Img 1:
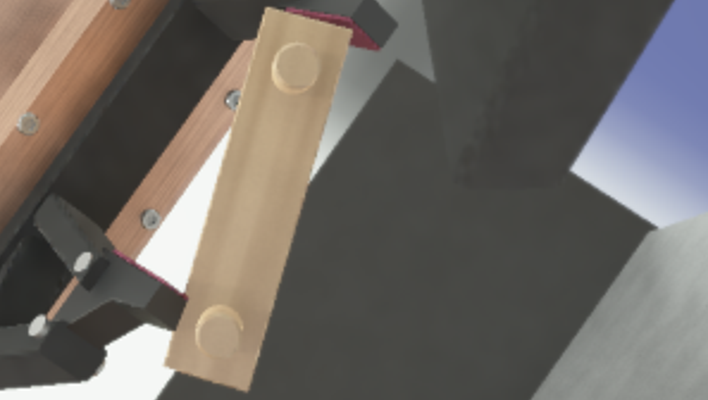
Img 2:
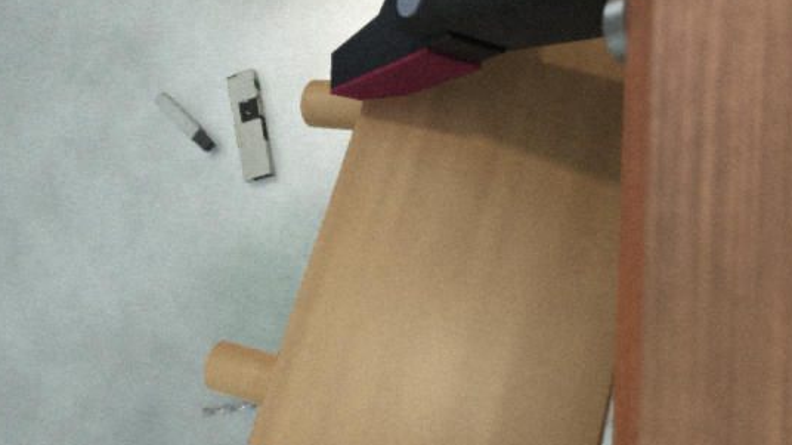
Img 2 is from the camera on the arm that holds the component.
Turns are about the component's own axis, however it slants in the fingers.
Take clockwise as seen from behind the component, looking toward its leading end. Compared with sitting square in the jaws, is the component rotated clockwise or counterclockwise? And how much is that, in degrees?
Clockwise, 19°
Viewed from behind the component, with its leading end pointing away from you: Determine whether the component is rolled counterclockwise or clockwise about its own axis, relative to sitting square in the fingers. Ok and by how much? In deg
Clockwise, 19°
